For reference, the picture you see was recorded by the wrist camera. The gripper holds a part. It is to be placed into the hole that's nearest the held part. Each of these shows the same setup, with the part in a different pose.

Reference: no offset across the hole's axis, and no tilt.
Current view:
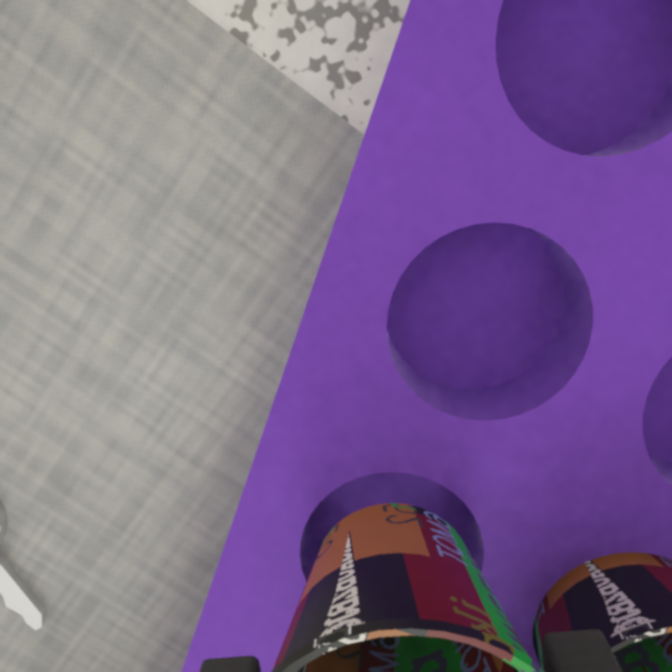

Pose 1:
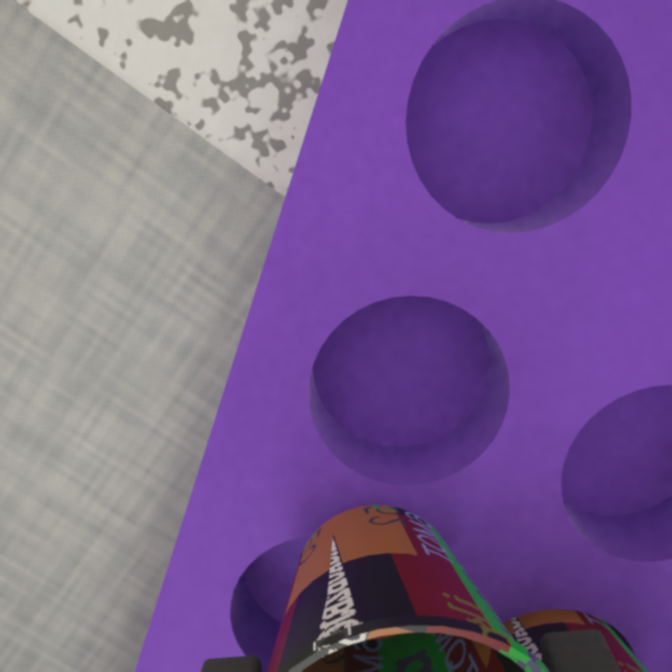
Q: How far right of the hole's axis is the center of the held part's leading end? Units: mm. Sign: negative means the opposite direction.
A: 11.4

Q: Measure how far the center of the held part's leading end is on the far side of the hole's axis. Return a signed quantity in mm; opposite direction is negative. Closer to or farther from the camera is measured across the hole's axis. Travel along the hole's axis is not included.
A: -12.7
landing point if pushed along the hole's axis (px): (373, 564)

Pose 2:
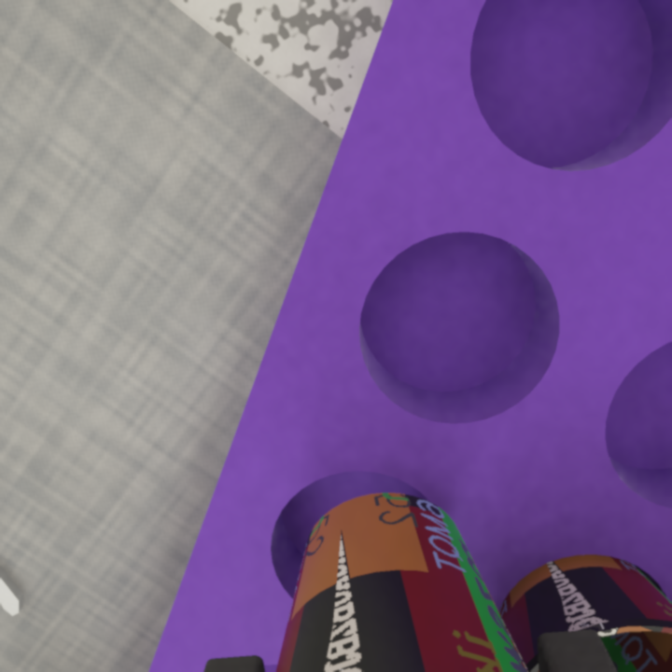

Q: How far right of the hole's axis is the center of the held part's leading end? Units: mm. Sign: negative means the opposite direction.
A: 5.1

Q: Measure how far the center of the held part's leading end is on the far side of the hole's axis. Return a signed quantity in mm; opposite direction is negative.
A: -6.4
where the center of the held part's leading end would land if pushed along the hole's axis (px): (382, 525)

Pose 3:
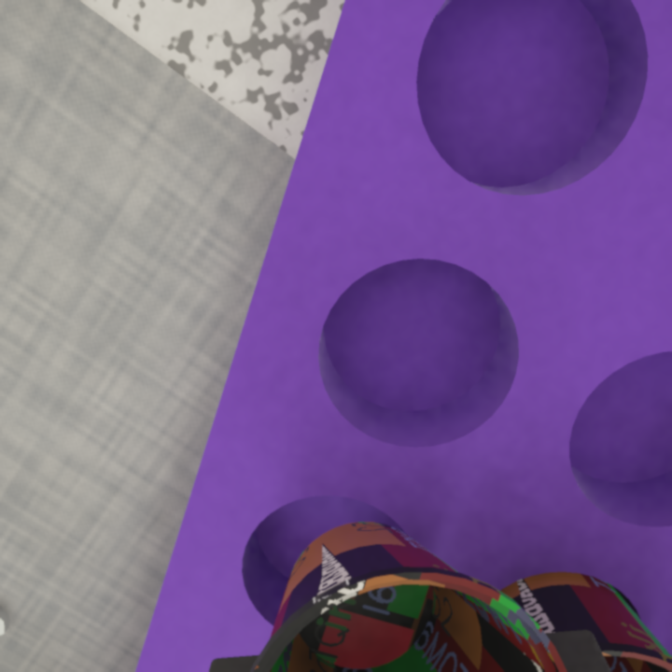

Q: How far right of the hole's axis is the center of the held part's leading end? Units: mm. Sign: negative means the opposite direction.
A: 7.2

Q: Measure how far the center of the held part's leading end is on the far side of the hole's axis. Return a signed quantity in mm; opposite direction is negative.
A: -1.6
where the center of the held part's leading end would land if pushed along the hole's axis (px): (362, 569)
